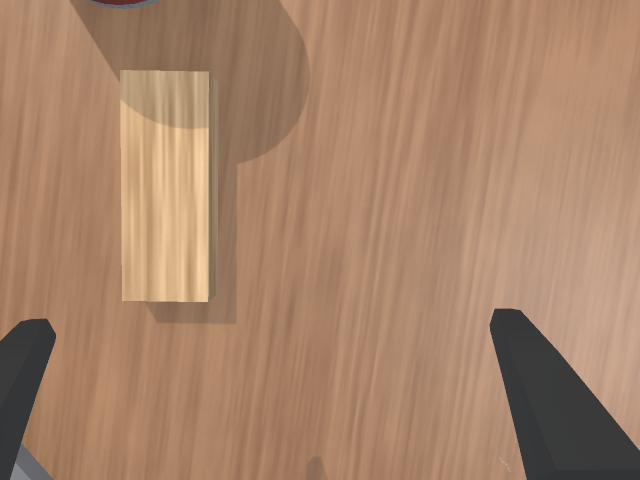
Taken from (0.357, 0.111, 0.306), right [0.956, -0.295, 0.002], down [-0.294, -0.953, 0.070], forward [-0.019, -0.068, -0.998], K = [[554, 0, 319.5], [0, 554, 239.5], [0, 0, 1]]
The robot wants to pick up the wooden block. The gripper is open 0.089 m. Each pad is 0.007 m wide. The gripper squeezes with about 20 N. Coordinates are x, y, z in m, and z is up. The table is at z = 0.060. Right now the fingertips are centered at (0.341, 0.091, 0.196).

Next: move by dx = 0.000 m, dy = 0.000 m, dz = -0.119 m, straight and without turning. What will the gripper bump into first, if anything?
The wooden block
